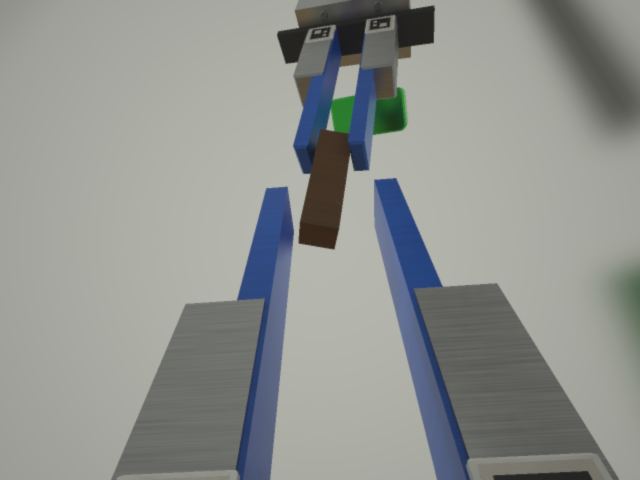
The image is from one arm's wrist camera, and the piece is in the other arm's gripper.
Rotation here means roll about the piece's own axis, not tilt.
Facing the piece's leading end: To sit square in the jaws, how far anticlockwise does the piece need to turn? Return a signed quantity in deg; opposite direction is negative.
18
